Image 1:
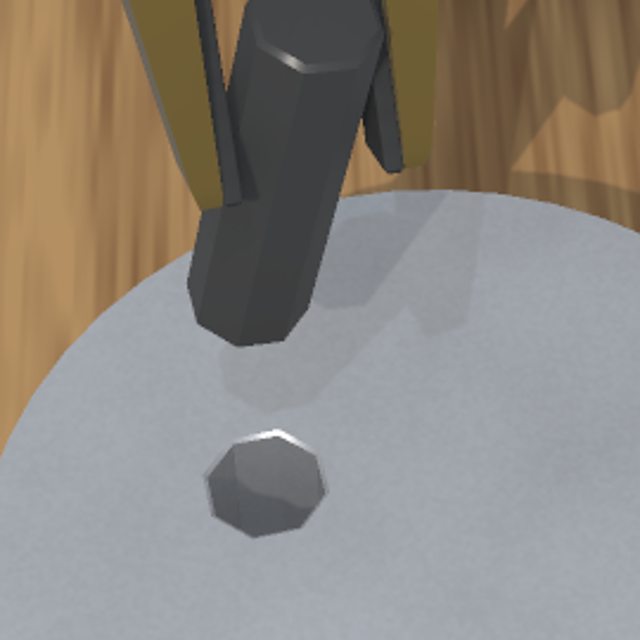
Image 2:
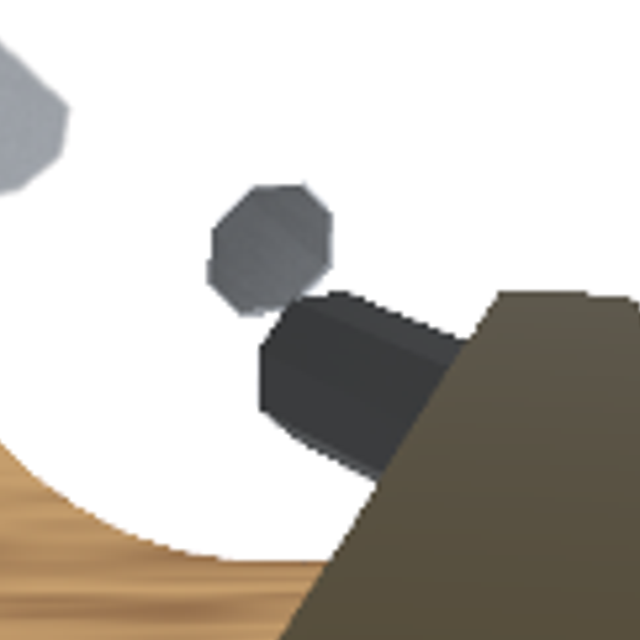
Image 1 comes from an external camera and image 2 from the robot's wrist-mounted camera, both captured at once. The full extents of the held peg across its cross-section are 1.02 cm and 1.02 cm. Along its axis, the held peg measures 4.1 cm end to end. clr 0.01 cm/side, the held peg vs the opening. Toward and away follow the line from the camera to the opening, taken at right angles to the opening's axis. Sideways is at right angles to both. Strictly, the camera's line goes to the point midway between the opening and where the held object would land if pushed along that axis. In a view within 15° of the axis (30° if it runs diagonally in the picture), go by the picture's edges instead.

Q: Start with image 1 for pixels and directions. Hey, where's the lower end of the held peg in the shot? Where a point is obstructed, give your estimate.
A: (246,299)
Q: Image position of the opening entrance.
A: (266,483)
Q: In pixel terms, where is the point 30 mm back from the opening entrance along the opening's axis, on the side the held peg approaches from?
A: (250,297)
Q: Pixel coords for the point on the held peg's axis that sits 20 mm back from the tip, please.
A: (278,170)
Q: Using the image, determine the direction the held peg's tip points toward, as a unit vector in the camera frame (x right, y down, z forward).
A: [-0.22, 0.58, 0.78]
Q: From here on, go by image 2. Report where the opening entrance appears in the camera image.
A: (272,249)
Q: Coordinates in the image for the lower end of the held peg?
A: (316,363)
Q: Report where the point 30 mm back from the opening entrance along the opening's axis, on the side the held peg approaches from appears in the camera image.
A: (446,408)
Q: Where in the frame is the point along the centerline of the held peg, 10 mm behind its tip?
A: (390,398)
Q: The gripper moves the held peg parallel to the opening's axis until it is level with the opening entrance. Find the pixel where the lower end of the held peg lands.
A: (202,252)
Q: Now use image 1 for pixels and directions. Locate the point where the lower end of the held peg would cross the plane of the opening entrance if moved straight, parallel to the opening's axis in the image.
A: (258,429)
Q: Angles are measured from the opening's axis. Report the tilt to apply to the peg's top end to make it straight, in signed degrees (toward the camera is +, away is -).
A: -3°
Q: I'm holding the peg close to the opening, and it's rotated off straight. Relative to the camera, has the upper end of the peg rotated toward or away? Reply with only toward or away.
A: toward
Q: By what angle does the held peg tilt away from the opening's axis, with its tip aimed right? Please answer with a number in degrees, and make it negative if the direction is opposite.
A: -10
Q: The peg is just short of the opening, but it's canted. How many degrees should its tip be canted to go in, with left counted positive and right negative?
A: -10°
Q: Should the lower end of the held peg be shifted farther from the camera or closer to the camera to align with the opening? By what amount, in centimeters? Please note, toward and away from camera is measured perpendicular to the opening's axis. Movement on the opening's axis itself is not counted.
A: 0.60 cm closer
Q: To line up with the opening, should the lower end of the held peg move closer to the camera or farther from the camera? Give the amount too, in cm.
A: 0.60 cm closer
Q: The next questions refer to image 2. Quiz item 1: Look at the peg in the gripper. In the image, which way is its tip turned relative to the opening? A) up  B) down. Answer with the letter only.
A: B
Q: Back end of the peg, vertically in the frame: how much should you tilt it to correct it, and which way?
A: 10°, down
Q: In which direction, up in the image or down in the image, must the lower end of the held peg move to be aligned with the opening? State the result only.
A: up
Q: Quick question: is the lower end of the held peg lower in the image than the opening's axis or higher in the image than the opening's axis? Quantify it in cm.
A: 0.39 cm lower
